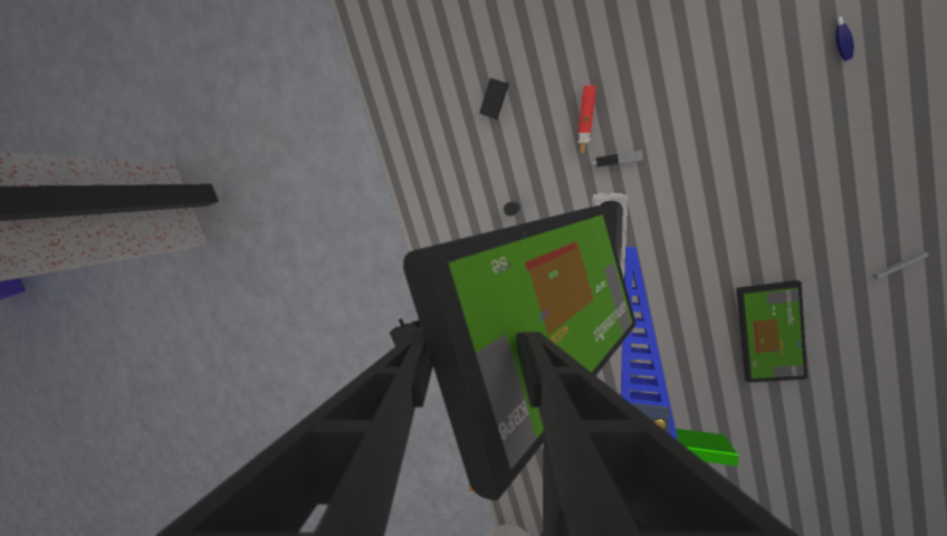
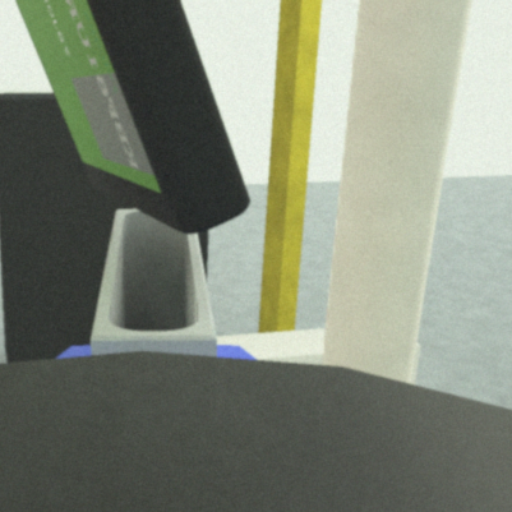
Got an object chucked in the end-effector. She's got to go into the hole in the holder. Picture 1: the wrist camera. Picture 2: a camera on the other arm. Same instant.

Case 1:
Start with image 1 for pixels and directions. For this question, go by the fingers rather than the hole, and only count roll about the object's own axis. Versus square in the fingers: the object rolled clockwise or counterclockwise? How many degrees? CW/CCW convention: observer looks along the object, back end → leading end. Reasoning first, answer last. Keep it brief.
Across its leading end, its midline runs from (593, 207) to (627, 328)
Square in the fingers, that would run from (617, 205) to (604, 326)
So it's rolled about 21° counterclockwise
Answer: 21° counterclockwise

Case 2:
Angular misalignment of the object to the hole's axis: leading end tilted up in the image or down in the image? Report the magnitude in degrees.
2° up

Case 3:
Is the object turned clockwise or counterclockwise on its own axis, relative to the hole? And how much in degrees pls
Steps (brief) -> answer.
Across its leading end, its midline runs from (593, 207) to (627, 328)
Matched to the hole, that would run from (612, 204) to (609, 327)
So it's rolled about 17° counterclockwise
Answer: 17° counterclockwise

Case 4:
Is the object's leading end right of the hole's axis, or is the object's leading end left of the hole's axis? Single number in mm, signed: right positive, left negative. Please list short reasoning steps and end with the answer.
Leading end at (610, 268), hole at (608, 264)
Gap along the axis ≈ 8.9 mm
Pushed straight in, it lands at (609, 264)
Its miss has a component of 0.9 px right
Scale that way ≈ 2.38 px/mm
Offset = 0.9 / 2.38 = 0.4 mm
Answer: 0.4

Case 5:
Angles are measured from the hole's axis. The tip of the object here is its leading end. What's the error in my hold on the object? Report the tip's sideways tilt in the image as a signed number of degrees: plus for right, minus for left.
20°
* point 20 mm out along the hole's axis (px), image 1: (611, 275)
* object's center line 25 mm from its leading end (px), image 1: (589, 283)
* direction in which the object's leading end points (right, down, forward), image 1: [0.60, -0.22, 0.77]
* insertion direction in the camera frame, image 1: [0.28, -0.23, 0.93]
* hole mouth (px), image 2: (154, 256)
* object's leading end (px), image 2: (156, 194)
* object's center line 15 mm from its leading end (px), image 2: (116, 90)
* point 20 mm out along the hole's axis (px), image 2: (152, 113)
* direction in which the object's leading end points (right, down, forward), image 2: [0.36, 0.87, 0.33]
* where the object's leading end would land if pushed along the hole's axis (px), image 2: (157, 256)
